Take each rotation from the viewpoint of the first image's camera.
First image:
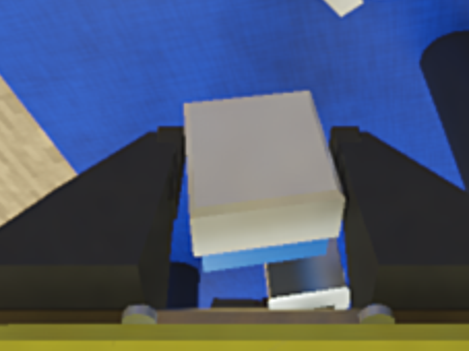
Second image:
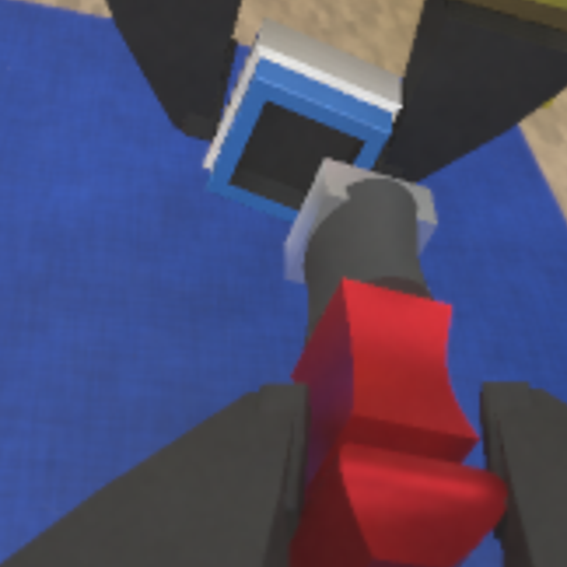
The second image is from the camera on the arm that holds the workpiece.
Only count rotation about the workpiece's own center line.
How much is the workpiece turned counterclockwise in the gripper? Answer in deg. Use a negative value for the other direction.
24
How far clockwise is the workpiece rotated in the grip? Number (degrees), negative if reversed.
-24
